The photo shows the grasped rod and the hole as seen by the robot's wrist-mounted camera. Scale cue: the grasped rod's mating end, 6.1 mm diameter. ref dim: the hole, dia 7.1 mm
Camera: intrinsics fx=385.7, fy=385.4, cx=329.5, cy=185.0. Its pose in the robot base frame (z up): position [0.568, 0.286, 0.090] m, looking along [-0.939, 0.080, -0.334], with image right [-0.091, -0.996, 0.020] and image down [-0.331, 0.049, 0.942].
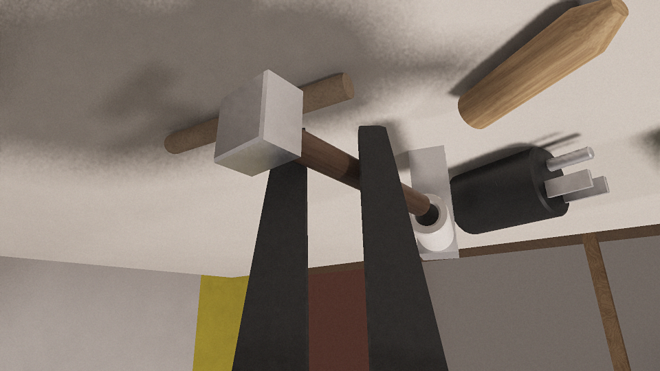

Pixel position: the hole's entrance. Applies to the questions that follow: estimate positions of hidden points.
(426, 213)
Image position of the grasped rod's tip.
(419, 205)
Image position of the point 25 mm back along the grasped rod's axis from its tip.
(365, 178)
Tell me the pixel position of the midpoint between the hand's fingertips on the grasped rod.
(332, 131)
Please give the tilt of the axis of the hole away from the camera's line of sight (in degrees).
15.3°
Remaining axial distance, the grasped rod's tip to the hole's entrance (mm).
10.1 mm
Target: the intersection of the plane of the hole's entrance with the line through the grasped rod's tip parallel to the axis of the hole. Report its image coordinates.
(424, 214)
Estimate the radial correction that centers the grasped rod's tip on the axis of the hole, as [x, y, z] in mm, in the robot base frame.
[0.2, -0.6, 0.0]
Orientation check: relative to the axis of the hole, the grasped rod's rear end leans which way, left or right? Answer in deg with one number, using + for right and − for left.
-19.6
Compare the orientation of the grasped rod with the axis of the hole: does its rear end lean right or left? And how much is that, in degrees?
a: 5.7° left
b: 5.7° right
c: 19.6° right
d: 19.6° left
d
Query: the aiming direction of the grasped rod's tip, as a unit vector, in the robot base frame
[-0.81, -0.59, 0.04]
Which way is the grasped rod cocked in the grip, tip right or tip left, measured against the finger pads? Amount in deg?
Right, 39.9°
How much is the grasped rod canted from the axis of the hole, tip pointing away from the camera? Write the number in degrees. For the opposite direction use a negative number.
-9.4
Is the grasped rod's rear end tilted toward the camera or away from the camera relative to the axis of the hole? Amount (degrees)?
Away, 9.4°
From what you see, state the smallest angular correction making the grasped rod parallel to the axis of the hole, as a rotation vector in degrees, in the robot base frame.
[1, -2, -22]
